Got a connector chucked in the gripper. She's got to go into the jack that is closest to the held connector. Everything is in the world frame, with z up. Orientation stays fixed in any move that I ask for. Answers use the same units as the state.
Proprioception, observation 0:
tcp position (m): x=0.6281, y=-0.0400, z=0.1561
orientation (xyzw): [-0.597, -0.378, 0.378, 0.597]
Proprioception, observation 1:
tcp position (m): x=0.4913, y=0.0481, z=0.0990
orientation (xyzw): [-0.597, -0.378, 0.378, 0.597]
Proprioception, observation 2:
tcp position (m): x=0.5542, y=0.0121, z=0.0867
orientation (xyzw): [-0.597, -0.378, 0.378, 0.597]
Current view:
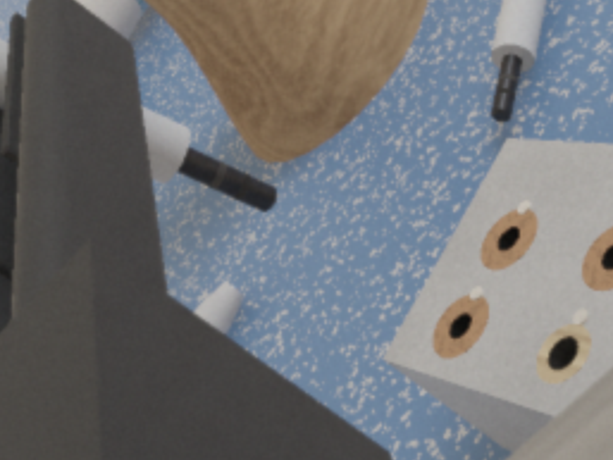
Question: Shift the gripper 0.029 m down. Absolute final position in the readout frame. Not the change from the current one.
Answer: x=0.5542, y=0.0121, z=0.0577
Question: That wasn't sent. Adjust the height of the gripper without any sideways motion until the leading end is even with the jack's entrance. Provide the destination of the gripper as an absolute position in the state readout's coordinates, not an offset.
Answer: x=0.5542, y=0.0121, z=0.0562
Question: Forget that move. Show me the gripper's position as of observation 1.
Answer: x=0.4913, y=0.0481, z=0.0990
